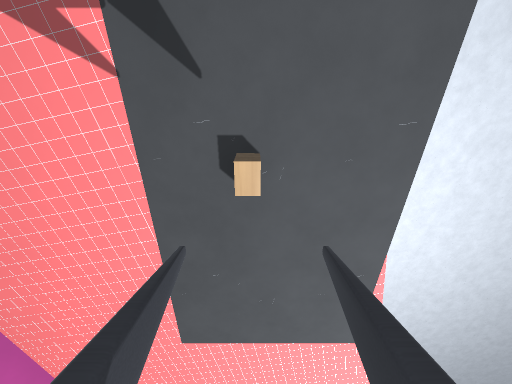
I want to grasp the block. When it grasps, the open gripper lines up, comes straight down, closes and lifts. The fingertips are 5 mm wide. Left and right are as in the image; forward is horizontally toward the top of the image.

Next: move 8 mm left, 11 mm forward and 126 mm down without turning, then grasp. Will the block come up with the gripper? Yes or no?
Yes

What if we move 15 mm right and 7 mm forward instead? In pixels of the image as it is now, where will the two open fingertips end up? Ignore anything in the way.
(216, 236) and (357, 236)

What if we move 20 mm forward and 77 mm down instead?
(213, 163) and (295, 163)
